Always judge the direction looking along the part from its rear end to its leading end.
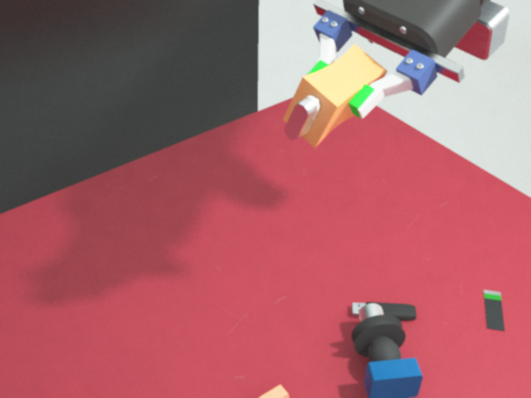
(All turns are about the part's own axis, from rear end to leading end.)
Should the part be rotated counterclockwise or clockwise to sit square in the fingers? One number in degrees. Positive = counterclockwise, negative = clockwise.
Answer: -19
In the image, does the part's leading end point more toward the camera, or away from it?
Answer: Toward
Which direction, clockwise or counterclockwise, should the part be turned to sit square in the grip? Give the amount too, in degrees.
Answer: Clockwise, 19°
